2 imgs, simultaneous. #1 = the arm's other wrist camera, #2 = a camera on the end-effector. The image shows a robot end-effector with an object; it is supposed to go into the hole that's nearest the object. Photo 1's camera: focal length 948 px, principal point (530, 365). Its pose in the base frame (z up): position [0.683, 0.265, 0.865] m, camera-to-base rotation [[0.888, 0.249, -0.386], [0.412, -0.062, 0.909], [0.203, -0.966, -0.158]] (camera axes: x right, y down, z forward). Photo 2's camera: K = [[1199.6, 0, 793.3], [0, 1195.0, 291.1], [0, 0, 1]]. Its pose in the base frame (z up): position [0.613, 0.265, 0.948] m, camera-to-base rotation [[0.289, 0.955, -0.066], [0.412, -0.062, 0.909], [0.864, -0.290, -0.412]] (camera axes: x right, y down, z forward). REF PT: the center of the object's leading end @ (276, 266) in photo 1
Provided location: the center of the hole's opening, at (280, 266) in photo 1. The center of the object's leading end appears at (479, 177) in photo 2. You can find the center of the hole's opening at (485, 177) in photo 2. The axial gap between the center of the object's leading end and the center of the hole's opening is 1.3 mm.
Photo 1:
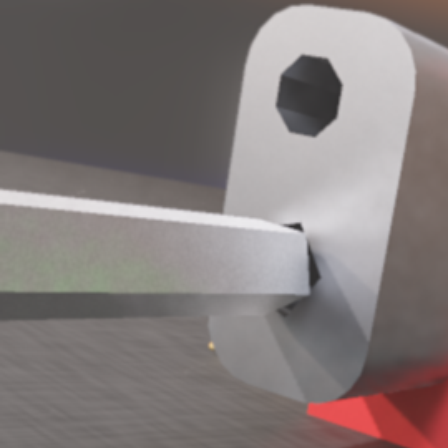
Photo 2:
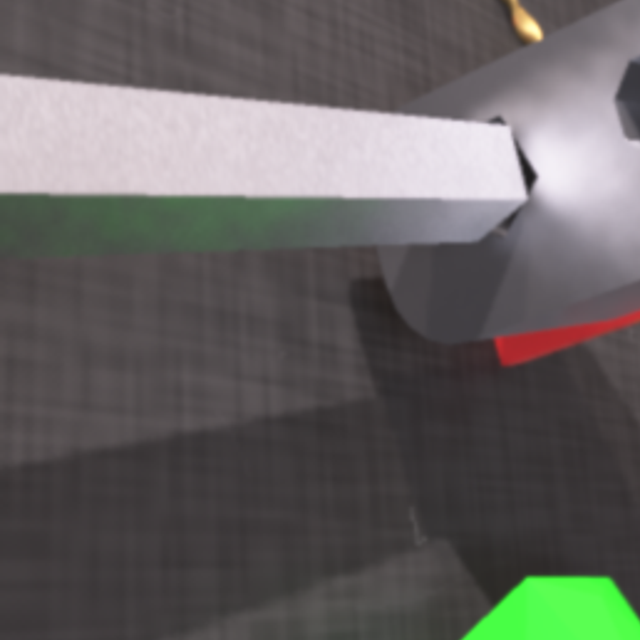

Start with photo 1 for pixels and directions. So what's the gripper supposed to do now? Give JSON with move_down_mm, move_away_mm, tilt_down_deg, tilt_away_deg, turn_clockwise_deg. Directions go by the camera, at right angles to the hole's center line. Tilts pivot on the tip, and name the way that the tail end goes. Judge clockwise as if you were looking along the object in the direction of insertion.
{"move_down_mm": 0.0, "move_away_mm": 0.1, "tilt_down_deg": 0, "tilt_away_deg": 0, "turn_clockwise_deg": -20}
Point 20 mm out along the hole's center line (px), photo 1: (198, 262)
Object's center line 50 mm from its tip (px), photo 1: (21, 254)
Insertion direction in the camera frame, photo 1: [0.41, -0.06, 0.91]
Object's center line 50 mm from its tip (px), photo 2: (159, 166)
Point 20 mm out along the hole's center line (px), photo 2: (382, 173)
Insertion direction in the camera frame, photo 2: [0.41, -0.06, 0.91]
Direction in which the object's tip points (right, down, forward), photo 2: [0.41, -0.06, 0.91]
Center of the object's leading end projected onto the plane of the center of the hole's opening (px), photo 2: (485, 178)
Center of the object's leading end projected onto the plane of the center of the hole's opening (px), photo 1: (280, 266)
